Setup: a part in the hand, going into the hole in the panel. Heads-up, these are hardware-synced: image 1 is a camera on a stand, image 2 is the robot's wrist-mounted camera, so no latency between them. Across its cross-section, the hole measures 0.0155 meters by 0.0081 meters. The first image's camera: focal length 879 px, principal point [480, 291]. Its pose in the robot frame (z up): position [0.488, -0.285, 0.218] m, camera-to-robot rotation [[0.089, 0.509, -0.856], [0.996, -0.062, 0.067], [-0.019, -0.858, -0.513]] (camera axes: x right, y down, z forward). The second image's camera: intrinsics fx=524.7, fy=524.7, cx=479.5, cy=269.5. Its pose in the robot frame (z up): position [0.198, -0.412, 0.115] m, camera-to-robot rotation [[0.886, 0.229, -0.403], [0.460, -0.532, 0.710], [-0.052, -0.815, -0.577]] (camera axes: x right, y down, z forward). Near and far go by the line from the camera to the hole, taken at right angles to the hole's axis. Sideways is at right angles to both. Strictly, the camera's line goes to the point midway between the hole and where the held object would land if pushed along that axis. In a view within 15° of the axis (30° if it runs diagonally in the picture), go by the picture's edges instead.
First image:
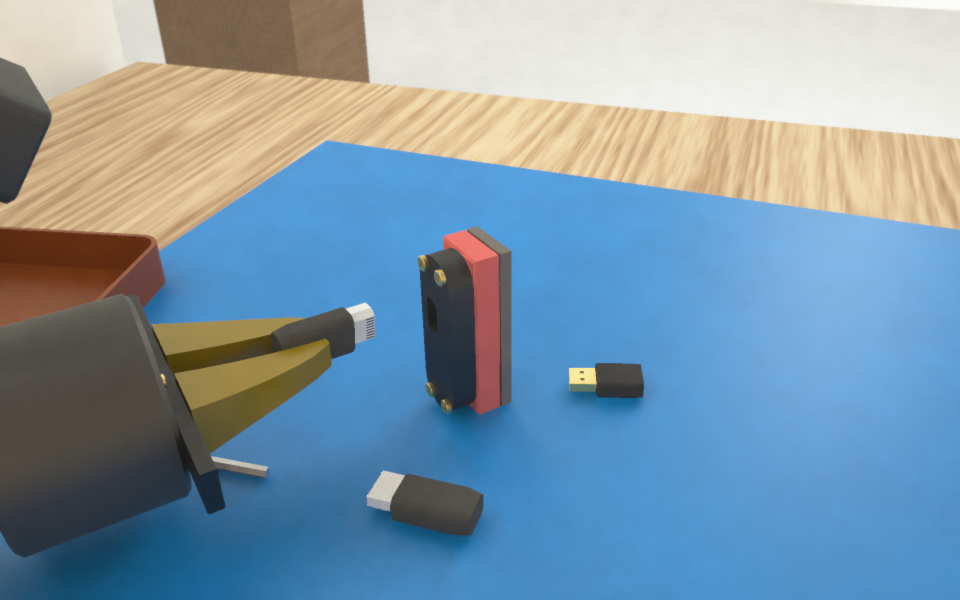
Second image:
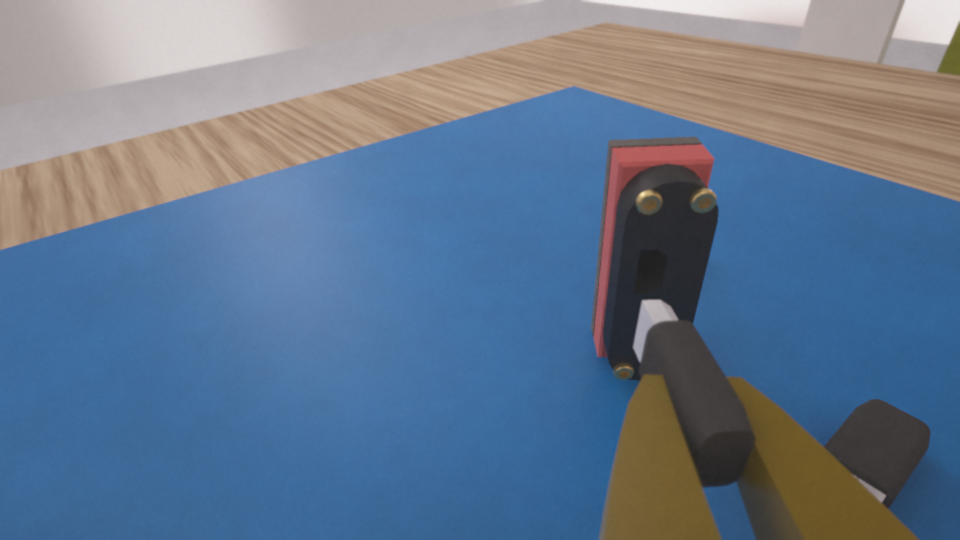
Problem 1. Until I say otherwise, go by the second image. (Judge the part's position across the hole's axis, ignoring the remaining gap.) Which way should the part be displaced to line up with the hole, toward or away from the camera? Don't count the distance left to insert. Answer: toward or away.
away

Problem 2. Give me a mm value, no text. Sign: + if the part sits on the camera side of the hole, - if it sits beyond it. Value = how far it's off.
4.5

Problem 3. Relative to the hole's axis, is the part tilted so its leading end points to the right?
no

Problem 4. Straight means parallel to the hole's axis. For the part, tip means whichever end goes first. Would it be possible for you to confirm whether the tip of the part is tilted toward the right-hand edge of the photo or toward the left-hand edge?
It is tilted toward the left-hand edge.

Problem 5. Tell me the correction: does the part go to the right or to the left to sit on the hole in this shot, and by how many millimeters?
To the right, 4.6 millimeters

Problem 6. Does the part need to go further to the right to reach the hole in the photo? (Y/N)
Y

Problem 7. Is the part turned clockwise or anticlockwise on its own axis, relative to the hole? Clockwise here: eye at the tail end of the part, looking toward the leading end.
clockwise

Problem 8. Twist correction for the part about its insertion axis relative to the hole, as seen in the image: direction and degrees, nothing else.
counterclockwise 2°

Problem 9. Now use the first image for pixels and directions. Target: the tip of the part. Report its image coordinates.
[370, 322]

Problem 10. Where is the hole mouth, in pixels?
[432, 315]

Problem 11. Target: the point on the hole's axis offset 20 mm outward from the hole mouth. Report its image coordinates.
[388, 330]

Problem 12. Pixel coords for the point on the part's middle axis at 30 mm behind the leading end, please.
[302, 344]

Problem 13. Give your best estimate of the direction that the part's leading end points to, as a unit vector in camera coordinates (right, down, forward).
[0.82, -0.27, 0.51]

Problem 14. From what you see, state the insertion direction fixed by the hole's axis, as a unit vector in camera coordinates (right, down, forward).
[0.86, -0.28, 0.44]

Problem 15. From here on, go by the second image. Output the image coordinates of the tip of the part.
[651, 323]

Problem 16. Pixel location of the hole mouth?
[650, 272]

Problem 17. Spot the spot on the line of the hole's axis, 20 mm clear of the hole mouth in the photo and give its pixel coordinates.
[669, 317]

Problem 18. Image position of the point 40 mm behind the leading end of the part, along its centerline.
[721, 457]

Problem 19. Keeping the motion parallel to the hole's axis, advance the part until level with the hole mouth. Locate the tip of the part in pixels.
[630, 266]

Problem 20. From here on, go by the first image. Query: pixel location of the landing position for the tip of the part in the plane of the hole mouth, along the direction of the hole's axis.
[425, 304]

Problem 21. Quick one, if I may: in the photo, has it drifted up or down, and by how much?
Up, 5.3 mm

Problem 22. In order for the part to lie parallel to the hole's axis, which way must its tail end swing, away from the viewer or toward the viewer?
away

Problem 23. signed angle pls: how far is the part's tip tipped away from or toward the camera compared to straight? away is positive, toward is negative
+5°
